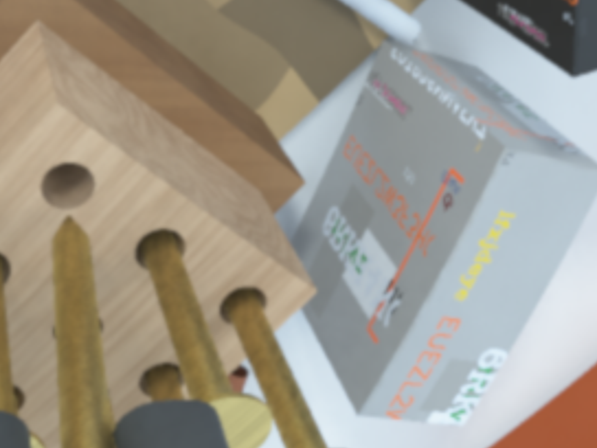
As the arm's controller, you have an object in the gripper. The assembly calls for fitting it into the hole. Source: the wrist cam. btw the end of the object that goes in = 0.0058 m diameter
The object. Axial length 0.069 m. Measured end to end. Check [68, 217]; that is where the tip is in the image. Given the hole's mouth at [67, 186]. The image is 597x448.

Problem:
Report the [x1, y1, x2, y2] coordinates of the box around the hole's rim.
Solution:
[40, 162, 94, 209]
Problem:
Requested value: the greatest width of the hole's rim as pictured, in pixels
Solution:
55 px
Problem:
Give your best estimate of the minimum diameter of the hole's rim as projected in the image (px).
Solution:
46 px
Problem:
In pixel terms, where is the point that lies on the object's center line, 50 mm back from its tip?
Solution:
[84, 415]
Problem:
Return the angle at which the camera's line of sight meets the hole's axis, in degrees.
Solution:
30°
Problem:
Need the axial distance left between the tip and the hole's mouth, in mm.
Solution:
2.7 mm
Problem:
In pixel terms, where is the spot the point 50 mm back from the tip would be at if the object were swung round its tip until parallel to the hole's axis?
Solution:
[114, 434]
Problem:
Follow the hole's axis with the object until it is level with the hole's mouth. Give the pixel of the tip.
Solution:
[66, 208]
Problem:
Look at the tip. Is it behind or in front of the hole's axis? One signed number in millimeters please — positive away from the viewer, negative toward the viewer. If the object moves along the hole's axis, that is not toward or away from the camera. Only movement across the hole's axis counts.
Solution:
4.0
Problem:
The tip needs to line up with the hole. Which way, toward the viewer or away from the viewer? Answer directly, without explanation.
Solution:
Toward
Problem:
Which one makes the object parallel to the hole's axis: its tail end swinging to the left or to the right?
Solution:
Right
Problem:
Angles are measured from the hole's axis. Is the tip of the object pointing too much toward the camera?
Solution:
No
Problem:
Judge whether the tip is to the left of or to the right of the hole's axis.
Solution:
Left
